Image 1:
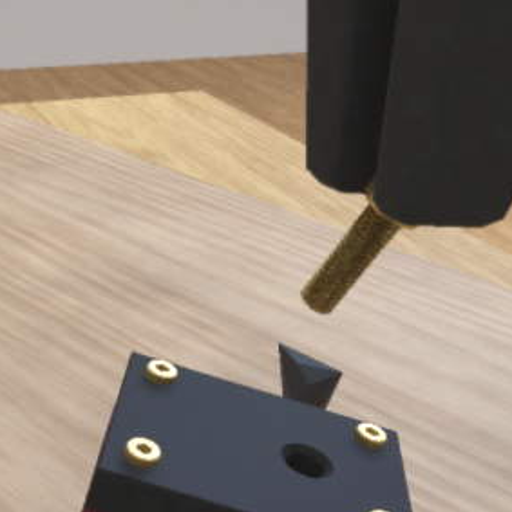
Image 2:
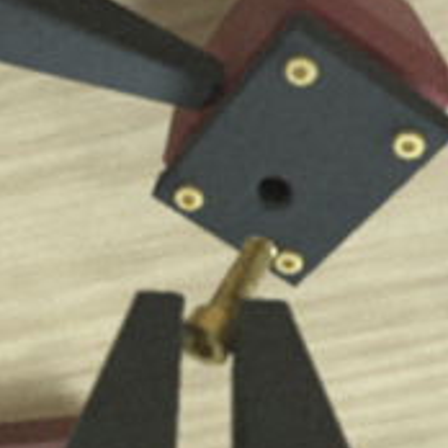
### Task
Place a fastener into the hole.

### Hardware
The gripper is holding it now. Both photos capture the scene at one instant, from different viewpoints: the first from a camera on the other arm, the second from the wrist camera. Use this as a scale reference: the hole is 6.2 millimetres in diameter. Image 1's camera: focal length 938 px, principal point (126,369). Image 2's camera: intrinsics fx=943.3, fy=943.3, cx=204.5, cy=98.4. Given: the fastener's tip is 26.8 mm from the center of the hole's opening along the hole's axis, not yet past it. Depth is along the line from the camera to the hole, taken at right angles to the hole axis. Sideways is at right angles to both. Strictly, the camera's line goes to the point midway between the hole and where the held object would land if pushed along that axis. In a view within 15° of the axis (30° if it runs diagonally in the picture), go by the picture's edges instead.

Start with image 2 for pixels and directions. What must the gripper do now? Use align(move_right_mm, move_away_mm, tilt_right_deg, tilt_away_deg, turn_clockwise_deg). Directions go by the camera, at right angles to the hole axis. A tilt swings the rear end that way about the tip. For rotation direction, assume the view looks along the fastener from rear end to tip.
align(0.1, 9.8, 15, -7, 0)
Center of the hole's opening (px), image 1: (307,460)
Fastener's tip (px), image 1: (315,301)
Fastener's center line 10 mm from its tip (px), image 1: (360,246)
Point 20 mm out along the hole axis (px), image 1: (357,348)
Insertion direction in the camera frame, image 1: [-0.25, 0.82, 0.51]
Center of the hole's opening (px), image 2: (272,193)
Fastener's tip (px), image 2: (261,248)
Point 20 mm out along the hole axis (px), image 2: (258,266)
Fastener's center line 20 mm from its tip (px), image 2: (203,343)
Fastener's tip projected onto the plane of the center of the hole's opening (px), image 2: (280,149)
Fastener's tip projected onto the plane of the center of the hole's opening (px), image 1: (250,460)

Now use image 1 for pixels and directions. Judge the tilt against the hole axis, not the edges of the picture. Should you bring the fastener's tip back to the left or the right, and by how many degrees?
The right, 15°

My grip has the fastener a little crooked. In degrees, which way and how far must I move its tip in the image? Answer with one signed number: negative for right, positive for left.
-15°
